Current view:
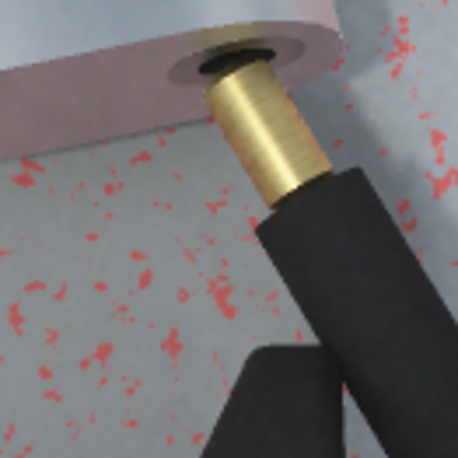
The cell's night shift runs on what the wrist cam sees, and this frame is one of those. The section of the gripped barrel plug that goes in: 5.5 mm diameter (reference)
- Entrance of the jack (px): [236, 61]
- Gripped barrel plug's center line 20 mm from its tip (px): [373, 309]
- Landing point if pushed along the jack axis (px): [227, 61]
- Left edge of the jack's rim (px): [197, 70]
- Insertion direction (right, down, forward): [-0.22, -0.93, 0.30]
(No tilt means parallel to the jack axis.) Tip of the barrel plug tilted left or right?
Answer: Left
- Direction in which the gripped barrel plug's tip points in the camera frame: [-0.52, -0.83, 0.23]
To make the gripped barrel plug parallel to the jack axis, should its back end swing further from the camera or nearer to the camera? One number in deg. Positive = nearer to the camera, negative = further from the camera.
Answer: 2
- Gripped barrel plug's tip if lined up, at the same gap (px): [238, 71]
